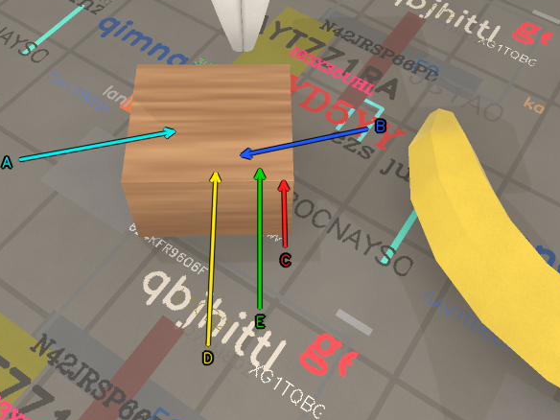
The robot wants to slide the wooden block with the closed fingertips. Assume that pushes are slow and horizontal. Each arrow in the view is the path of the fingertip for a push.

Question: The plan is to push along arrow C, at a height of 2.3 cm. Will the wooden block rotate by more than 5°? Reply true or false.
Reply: true

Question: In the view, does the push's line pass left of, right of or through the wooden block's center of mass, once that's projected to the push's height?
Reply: Right of it

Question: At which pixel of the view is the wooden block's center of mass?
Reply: (214, 150)

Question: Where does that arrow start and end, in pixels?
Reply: From (285, 246) to (283, 182)
